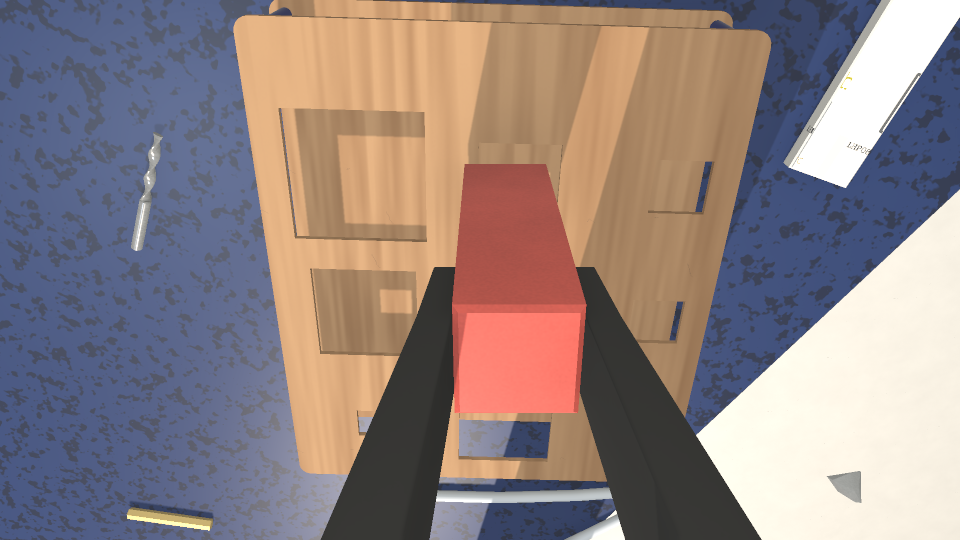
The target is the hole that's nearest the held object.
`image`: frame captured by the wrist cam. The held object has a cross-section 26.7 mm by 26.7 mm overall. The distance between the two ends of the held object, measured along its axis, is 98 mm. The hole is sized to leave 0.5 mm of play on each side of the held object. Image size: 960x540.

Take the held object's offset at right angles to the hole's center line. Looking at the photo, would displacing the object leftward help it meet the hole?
No
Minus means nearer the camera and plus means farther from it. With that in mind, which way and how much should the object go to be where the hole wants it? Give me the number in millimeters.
-5 mm
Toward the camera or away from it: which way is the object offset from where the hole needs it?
Away
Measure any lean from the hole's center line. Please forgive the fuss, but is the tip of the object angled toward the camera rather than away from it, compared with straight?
No
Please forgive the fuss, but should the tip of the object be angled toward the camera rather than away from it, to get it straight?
Yes
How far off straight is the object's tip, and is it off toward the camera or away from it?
4°, away from the camera
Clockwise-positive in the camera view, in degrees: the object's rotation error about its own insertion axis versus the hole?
-2°
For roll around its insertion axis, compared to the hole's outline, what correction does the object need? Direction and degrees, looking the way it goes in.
Clockwise 2°
